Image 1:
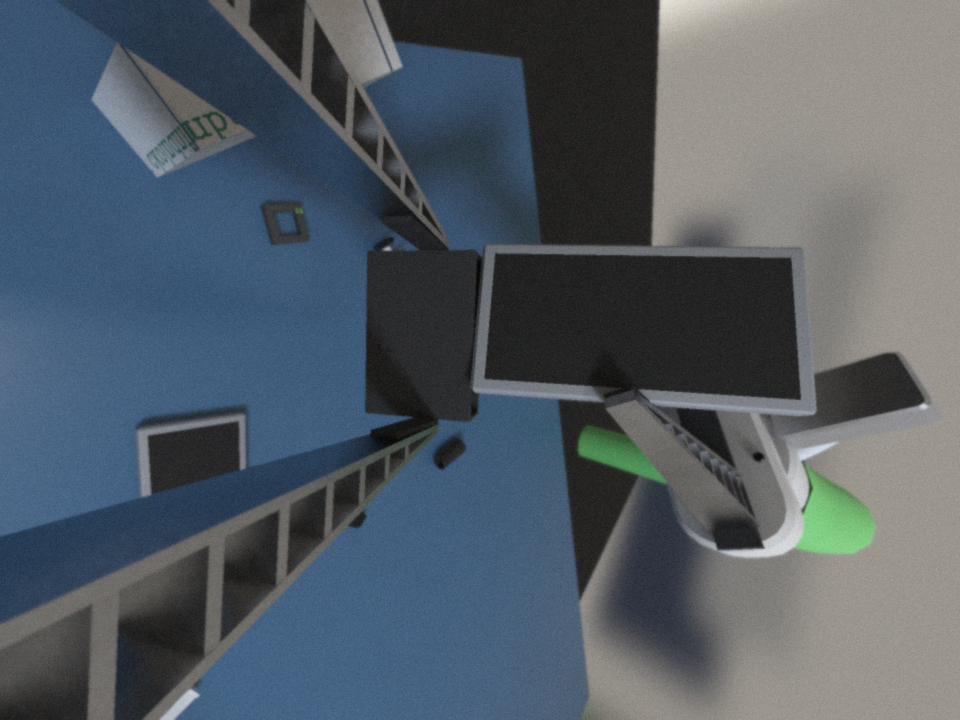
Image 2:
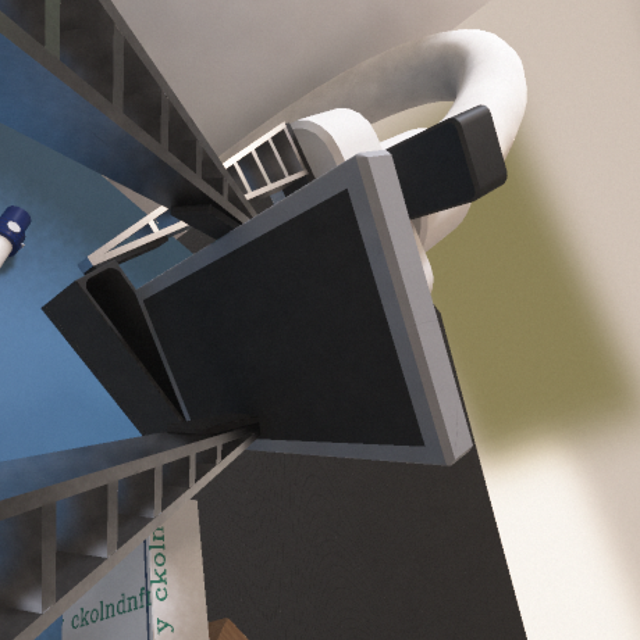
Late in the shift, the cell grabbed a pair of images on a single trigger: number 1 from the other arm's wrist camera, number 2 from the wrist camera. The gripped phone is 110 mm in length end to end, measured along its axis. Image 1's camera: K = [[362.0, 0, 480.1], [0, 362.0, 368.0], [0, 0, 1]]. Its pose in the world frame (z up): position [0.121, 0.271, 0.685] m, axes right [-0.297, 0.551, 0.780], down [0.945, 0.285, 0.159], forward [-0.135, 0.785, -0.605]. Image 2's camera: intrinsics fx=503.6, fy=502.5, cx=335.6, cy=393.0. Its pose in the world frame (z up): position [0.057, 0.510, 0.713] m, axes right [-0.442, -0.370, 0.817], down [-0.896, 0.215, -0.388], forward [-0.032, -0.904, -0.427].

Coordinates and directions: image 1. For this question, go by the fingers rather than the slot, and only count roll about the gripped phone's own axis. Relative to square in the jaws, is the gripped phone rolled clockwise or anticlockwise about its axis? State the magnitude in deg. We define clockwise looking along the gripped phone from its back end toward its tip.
Anticlockwise, 21 degrees
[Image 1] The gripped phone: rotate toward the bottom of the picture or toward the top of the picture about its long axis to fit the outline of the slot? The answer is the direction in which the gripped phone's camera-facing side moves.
Down
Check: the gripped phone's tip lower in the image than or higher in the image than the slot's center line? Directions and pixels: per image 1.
Higher
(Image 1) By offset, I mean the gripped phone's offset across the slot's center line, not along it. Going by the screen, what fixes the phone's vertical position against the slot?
Bring it lower
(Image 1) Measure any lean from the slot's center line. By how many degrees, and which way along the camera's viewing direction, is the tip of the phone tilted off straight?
3° toward the camera
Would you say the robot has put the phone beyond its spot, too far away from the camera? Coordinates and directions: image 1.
No
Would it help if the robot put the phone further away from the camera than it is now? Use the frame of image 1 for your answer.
Yes
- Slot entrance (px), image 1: (477, 337)
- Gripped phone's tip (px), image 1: (477, 317)
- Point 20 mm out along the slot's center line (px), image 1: (529, 339)
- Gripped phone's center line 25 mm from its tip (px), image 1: (544, 320)
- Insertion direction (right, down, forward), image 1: [-0.98, -0.06, 0.20]
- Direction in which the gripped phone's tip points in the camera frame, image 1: [-0.99, -0.06, 0.14]
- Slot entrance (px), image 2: (156, 353)
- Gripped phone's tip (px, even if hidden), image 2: (176, 367)
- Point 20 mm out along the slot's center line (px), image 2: (183, 344)
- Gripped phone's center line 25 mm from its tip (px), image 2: (208, 360)
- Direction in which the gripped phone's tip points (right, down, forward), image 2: [-0.64, 0.05, 0.77]
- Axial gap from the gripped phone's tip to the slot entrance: 0.0 cm
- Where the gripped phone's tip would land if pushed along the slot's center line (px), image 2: (175, 367)
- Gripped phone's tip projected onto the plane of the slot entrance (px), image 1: (476, 317)
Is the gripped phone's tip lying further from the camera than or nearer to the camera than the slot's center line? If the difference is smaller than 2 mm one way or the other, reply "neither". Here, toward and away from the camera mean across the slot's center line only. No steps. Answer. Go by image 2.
Further
